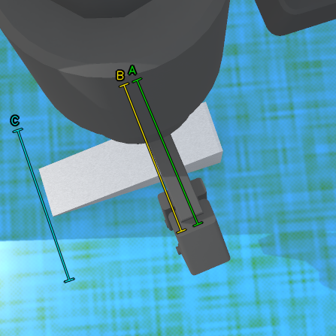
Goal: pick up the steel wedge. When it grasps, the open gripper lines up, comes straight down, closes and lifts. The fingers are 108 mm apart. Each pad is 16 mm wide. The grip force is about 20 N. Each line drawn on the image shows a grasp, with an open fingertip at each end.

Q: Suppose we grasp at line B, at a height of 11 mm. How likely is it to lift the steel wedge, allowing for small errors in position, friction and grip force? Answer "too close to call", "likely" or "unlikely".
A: likely
